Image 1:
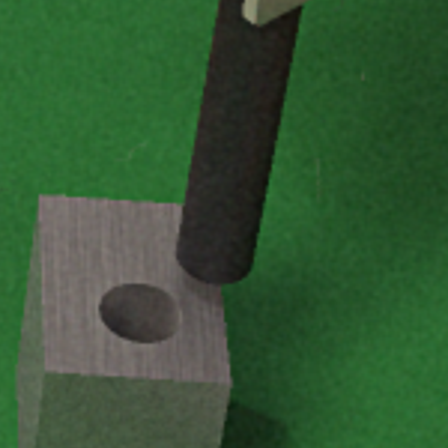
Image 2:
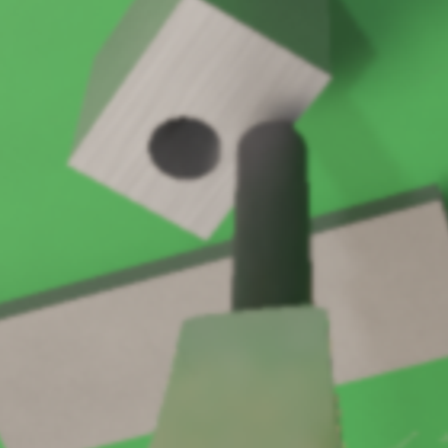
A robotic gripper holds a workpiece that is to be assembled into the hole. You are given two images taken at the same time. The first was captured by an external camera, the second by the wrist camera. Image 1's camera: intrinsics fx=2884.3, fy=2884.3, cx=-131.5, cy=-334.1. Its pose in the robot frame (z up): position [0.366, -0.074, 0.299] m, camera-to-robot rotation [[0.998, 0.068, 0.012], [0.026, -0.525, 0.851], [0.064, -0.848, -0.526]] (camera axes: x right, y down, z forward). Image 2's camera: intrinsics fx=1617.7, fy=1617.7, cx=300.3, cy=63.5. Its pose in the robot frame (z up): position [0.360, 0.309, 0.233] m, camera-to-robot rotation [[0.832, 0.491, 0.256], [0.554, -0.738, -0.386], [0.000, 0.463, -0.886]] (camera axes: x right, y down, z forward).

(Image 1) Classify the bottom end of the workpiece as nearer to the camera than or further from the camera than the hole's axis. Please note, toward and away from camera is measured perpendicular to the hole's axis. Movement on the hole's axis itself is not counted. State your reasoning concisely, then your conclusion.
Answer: Image 1: tip at (213,261), hole at (140,312)
Image 2: tip at (272,150), hole at (185,148)
Let g be the gap along the axis, d the offset away from image 1's camera, and s the offset to the right in image 1
s ≈ 8.2 mm
In image 1 it looks 8.2 mm out along the axis: 0.72 g + 0.69 d - 0.01 s = 8.2
In image 2 it looks -1.3 mm out along the axis: 0.51 g - 0.7 d + 0.5 s = -1.3
Solving: g = 2.4 mm, d = 9.5 mm
Final answer: Further
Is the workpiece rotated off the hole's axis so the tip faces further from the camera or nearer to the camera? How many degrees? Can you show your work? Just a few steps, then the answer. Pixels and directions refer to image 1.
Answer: Tip at (213,261)
30 mm back along its center line: (246,83)
If it were straight, that would be at (243,85)
The difference has a component of 2.2 px further from the camera
At about 5.01 px/mm, that's 2.2 / 5.01 = 0.4 mm
Its rear end leans asin(0.4 / 30) = 1° that way, so its tip points nearer to the camera
Final answer: 1 deg nearer
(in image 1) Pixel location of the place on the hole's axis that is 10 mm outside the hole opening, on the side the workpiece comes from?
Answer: (149,255)
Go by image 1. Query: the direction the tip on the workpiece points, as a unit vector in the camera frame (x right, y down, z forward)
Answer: [-0.08, 0.85, 0.51]
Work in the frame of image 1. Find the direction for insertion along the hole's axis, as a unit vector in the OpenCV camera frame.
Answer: [-0.06, 0.85, 0.53]
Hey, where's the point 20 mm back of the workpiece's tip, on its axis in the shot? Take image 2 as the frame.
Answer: (272,227)
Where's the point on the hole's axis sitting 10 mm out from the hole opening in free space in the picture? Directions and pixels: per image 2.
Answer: (180,185)
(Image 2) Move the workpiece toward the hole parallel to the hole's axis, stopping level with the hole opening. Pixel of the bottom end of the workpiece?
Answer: (272,141)
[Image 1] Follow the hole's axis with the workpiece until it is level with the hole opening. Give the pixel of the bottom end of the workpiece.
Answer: (211,274)
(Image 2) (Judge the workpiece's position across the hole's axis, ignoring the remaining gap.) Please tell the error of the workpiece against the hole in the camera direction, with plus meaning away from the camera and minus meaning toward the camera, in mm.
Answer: -2.3 mm
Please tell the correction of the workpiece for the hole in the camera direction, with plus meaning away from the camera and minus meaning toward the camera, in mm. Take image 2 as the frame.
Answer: +2.3 mm
